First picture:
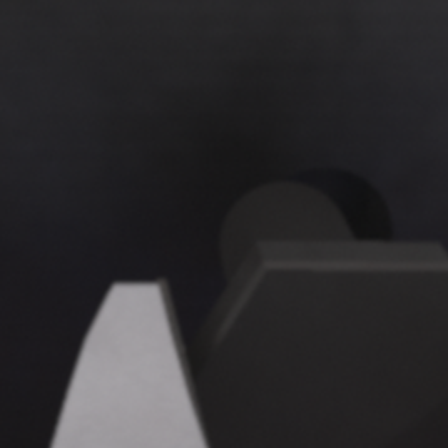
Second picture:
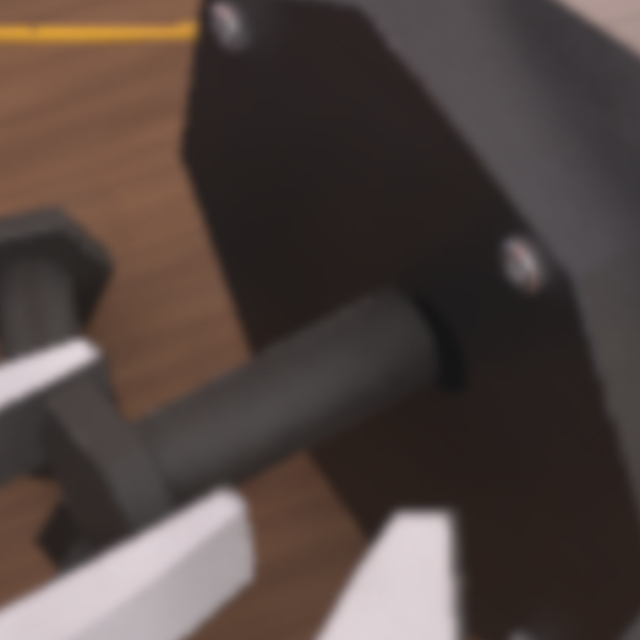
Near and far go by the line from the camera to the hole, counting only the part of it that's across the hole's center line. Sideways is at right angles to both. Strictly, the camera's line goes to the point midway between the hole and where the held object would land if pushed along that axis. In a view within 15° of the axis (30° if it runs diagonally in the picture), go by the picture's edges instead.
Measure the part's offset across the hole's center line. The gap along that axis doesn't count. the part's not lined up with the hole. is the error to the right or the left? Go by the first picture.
to the left
